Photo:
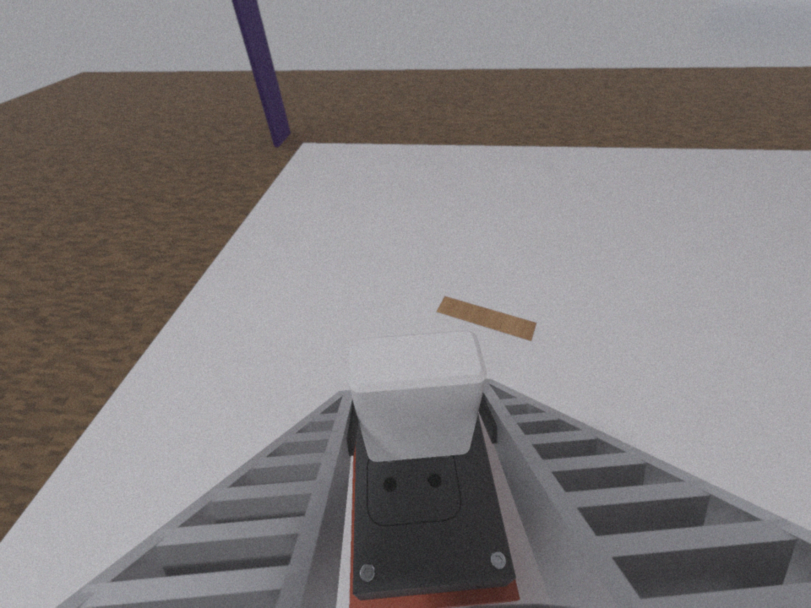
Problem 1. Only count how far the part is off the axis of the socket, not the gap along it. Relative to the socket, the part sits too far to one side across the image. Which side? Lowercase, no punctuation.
right

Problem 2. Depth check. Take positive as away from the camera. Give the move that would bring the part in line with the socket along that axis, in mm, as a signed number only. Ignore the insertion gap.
+0.9

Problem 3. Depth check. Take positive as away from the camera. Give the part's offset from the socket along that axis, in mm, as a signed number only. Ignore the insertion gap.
-0.9
